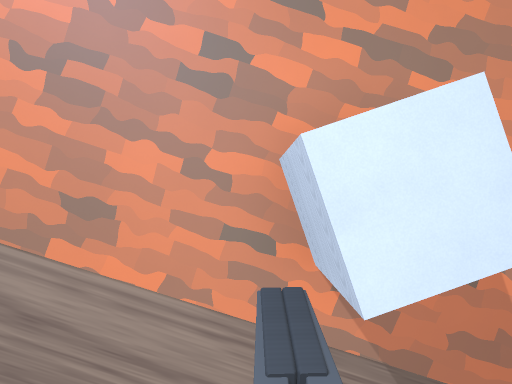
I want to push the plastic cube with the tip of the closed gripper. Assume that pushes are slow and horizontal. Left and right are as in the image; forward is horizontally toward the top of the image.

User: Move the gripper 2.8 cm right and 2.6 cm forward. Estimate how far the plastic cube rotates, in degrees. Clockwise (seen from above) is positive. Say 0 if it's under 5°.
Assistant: 0
